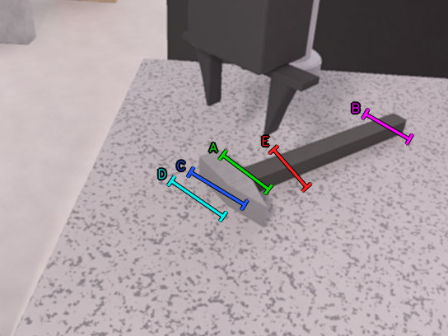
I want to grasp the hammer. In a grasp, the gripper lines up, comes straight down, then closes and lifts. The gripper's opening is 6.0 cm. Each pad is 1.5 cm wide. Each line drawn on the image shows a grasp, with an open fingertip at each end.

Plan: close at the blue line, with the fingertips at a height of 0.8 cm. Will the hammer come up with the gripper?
No
